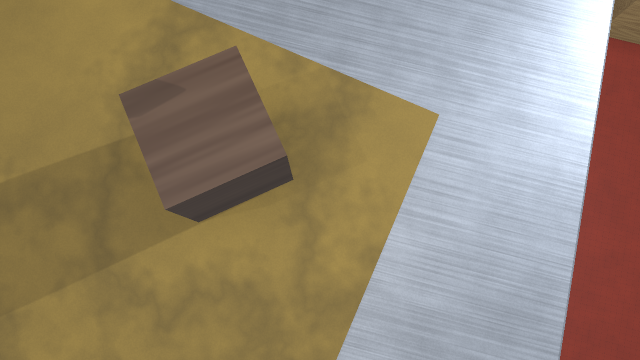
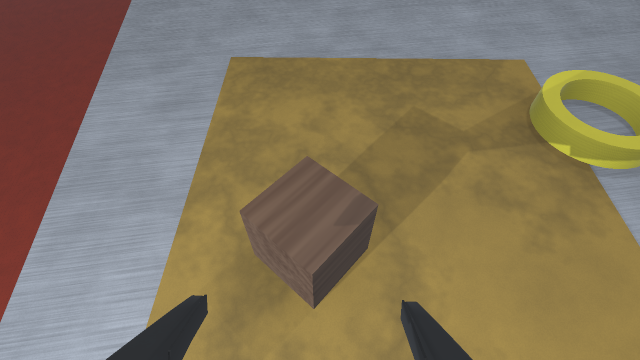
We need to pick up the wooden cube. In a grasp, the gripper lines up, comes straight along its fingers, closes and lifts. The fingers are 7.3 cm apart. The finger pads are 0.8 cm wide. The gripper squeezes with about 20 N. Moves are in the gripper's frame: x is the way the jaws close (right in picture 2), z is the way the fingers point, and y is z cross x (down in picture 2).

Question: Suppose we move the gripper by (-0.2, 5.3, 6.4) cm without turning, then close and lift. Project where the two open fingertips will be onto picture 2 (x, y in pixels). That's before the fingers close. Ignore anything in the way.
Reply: (246, 322) and (369, 325)

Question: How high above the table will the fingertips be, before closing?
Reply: 0.7 cm

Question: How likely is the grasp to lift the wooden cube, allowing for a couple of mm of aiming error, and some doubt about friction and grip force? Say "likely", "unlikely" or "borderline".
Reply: unlikely

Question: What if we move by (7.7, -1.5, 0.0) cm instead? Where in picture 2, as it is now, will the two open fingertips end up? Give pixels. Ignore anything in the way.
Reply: (414, 273) and (617, 278)

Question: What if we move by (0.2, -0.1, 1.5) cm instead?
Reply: (224, 282) and (399, 287)

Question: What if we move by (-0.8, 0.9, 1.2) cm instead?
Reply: (199, 305) and (374, 311)

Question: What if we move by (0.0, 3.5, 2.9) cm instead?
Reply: (232, 334) and (383, 339)
